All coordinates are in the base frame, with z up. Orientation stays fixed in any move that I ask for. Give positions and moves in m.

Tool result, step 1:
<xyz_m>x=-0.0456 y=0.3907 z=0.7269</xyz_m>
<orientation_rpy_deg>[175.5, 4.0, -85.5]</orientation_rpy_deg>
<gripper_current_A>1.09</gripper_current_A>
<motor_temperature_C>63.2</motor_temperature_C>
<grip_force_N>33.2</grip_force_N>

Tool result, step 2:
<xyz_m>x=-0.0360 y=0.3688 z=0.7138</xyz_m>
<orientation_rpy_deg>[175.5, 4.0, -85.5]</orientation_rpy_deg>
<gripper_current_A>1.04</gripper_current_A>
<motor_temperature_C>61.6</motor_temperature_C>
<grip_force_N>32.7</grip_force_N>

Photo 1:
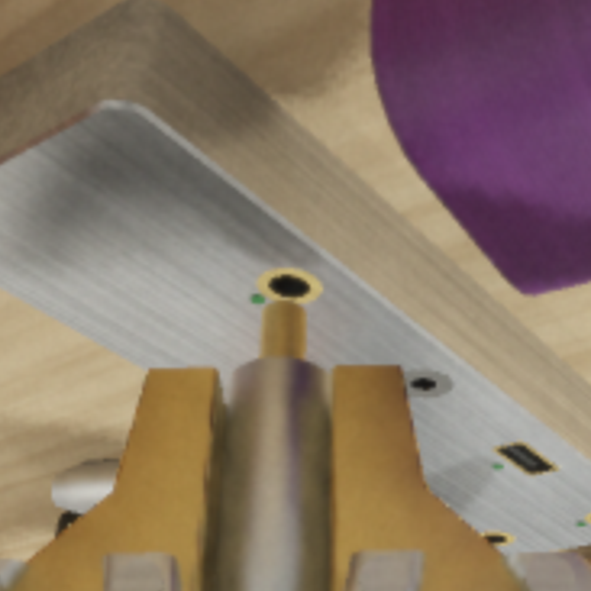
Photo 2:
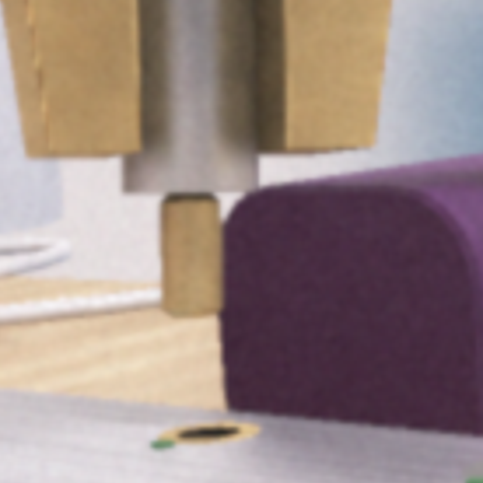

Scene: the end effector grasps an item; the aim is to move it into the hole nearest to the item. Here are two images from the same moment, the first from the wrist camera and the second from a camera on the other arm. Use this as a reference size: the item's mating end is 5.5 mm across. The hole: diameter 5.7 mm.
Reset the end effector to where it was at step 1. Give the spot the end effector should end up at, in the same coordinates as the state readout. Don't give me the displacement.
x=-0.0456 y=0.3907 z=0.7269
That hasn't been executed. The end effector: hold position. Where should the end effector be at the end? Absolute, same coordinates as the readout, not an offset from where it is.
x=-0.0360 y=0.3688 z=0.7138
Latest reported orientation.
[175.5, 4.0, -85.5]
